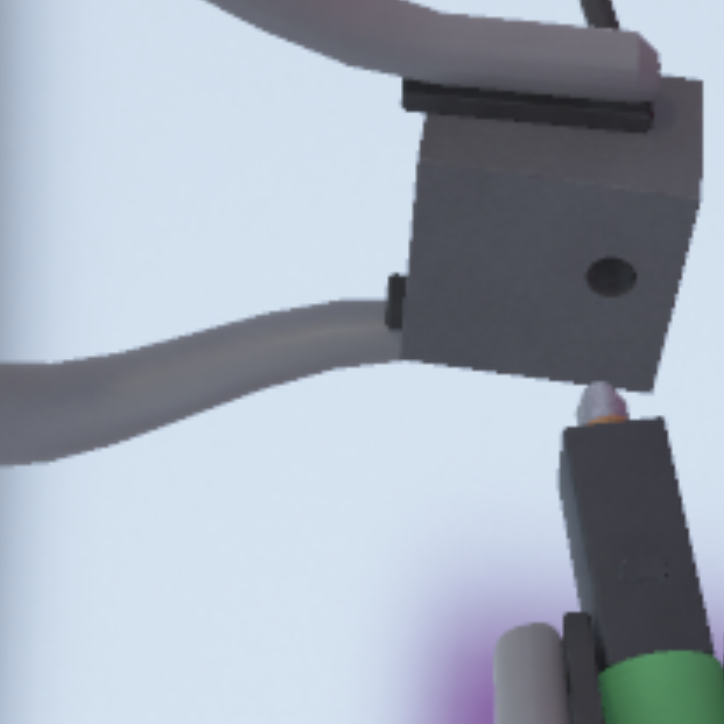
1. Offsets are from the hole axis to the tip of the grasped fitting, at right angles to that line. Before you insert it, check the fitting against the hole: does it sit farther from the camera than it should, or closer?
Closer
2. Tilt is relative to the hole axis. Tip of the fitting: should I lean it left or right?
Right.
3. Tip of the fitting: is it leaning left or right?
Left.
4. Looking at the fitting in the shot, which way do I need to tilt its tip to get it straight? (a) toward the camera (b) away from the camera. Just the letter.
b
